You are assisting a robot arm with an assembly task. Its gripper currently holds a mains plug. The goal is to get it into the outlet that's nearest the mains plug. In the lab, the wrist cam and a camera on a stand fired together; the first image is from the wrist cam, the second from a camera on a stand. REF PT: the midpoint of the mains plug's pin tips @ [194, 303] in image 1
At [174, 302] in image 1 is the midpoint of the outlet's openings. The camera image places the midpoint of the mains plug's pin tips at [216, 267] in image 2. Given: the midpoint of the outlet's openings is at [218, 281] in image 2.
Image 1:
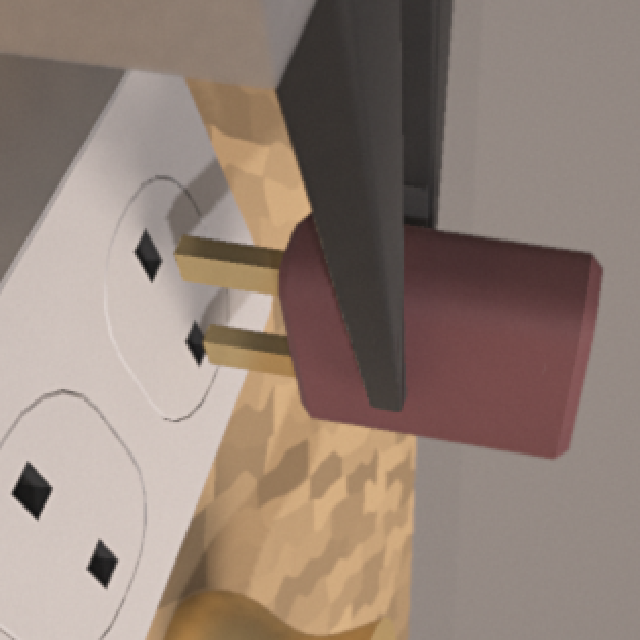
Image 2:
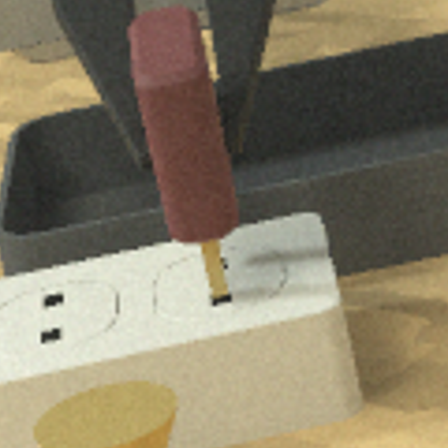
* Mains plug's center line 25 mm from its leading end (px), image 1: [343, 326]
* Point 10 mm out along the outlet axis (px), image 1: [230, 306]
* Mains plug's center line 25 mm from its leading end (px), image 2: [196, 180]
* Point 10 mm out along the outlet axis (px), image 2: [210, 244]
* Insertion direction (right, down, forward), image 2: [0.19, 0.94, 0.28]
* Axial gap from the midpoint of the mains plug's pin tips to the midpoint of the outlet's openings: 4 mm
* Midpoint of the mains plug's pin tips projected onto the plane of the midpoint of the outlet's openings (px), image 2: [219, 281]
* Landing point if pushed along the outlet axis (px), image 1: [174, 301]
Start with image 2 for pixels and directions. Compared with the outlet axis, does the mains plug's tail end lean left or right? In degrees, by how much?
0 degrees
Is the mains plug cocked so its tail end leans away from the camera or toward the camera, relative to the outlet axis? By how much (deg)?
9 degrees toward
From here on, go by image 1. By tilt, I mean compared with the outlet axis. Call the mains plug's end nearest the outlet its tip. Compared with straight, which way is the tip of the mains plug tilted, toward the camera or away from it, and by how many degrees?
Toward the camera, 7°
